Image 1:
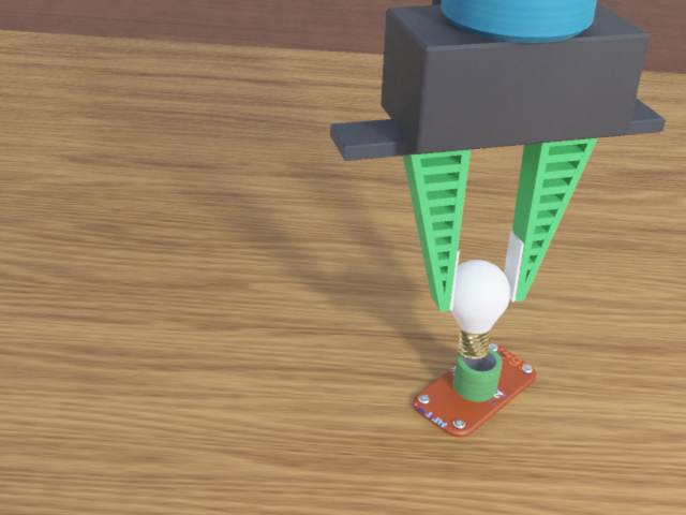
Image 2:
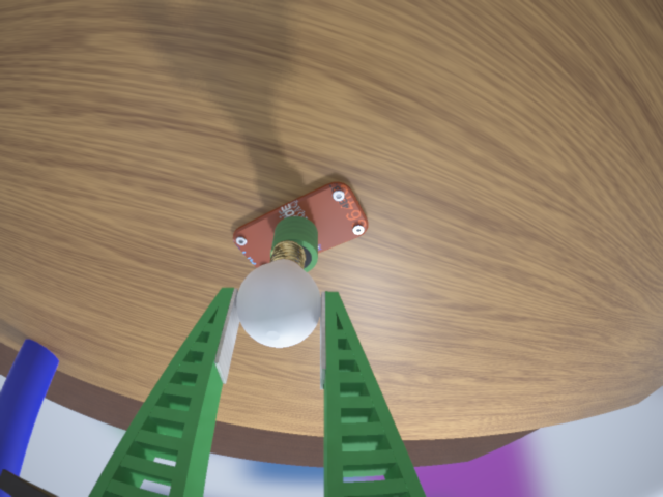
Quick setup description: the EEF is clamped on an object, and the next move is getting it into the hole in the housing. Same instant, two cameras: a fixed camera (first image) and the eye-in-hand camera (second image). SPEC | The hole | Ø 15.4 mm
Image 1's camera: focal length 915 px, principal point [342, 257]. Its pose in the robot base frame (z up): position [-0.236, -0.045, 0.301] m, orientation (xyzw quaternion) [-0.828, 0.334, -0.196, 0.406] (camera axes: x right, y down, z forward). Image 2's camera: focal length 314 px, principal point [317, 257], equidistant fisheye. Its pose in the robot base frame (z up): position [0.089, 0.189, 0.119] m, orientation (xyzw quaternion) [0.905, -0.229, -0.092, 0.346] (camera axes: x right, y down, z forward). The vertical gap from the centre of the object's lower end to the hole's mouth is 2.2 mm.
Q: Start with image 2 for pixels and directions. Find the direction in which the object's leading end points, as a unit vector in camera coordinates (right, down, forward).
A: [0.03, -0.55, 0.84]
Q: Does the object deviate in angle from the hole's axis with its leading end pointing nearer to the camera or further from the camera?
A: Further
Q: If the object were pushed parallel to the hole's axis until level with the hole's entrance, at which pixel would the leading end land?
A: [289, 250]
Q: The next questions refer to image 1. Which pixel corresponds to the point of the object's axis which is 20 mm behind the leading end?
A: [475, 313]
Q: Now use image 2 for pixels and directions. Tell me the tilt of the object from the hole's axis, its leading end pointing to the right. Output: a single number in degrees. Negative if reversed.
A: 3
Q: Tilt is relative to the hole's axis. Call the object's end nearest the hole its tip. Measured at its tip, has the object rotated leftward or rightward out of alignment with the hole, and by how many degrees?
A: Rightward, 3°
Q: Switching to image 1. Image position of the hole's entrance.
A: [479, 359]
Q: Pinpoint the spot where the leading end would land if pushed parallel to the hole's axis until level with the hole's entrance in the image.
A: [472, 354]
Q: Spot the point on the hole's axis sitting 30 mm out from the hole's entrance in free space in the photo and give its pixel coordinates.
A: [489, 308]
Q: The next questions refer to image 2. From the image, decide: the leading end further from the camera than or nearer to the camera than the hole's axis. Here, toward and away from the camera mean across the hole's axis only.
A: Nearer
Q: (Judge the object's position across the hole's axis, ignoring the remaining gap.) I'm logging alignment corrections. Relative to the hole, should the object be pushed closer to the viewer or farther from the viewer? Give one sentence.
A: It should be pushed farther from the viewer.
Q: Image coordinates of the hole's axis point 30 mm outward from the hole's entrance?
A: [288, 313]
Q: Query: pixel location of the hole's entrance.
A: [293, 257]
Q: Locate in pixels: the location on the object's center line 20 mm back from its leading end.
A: [282, 284]
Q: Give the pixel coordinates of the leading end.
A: [288, 254]
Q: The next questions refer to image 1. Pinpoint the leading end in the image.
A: [473, 351]
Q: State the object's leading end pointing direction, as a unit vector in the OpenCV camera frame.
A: [0.02, 0.88, 0.48]
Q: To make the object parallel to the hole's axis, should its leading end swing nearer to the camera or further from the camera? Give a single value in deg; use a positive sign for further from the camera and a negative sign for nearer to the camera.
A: 7
